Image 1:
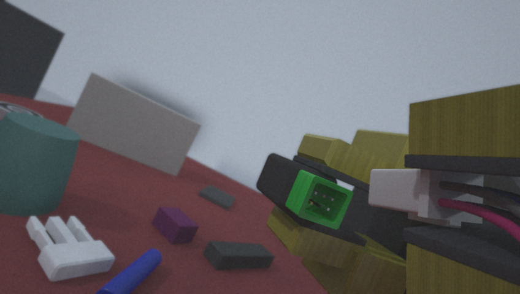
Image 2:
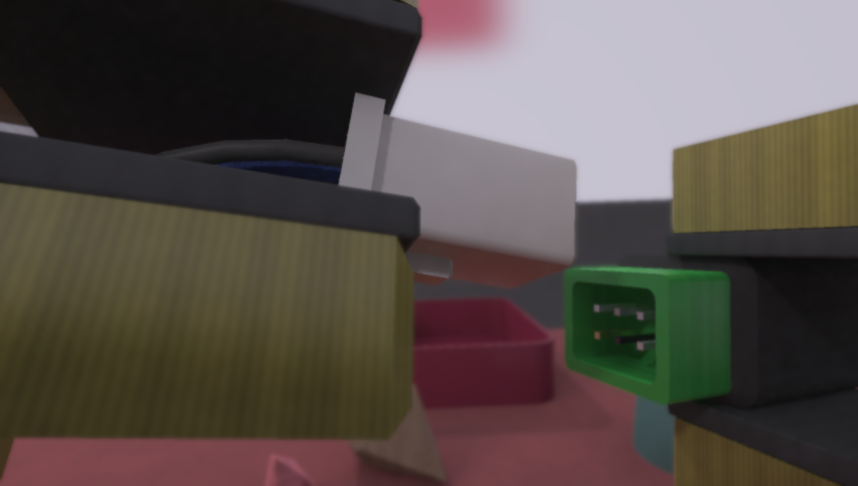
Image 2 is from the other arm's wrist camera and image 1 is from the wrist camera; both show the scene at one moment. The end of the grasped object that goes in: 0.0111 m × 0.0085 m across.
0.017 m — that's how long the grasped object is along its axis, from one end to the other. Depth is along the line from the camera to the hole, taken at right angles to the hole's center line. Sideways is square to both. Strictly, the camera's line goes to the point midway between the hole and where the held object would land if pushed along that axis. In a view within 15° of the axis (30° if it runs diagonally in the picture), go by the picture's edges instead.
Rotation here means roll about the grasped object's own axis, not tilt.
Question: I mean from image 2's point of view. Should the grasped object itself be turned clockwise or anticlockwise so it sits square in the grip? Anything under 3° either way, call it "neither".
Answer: Anticlockwise
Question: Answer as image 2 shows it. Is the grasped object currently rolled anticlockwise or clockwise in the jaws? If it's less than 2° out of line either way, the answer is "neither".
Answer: Clockwise
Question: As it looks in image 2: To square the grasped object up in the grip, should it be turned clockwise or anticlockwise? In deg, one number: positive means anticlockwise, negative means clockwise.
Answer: 8
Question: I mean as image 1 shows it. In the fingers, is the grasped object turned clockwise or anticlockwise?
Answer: Clockwise
